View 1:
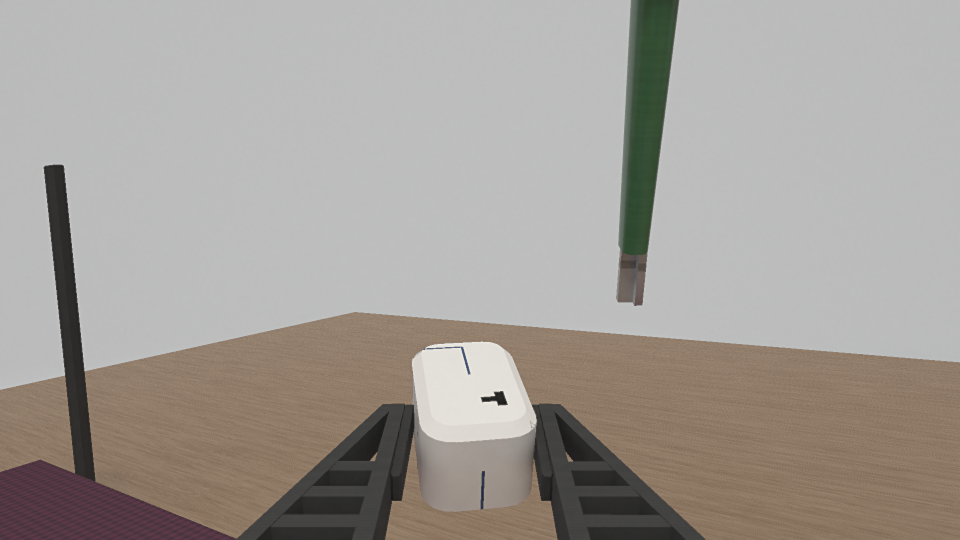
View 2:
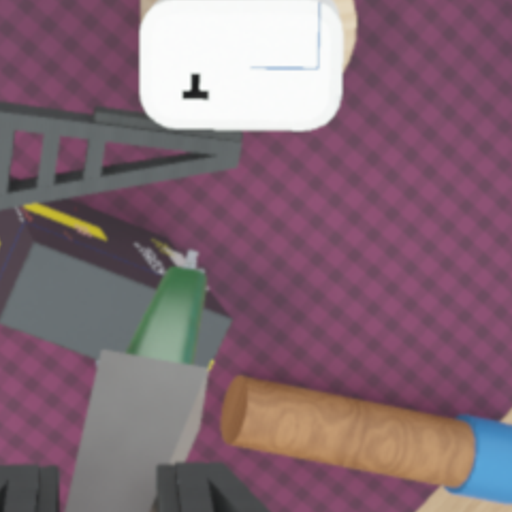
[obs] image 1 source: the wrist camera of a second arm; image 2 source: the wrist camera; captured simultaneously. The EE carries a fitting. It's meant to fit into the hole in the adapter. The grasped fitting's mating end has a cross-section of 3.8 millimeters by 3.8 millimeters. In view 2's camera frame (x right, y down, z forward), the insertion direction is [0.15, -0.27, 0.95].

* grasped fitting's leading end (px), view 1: (628,300)
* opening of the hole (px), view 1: (493,398)
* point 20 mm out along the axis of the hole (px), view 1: (498,292)
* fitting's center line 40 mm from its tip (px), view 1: (650,46)
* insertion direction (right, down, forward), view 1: [-0.03, 0.92, 0.40]
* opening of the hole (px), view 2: (195,86)
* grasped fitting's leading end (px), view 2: (191,263)
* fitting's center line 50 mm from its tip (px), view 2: (150,387)
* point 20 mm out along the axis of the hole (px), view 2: (185,115)
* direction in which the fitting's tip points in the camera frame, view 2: [0.17, -0.22, 0.96]
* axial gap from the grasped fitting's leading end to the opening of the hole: 17.1 mm
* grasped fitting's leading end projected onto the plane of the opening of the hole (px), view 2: (199,228)
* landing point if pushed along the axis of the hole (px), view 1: (616,388)
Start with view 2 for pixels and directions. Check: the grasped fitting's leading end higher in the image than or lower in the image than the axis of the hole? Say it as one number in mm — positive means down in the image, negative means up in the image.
22.2
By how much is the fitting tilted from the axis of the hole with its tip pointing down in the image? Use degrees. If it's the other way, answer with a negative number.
3
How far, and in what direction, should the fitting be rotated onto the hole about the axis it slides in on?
8 degrees counterclockwise
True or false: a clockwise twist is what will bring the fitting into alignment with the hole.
False
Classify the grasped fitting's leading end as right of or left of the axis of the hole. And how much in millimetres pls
right, 1.1 mm
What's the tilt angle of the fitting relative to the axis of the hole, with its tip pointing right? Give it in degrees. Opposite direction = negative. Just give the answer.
1
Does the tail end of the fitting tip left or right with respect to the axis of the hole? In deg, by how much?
left, 1°
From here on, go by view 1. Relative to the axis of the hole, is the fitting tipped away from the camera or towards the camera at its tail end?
towards
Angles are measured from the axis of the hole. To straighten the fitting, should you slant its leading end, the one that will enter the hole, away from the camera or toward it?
toward
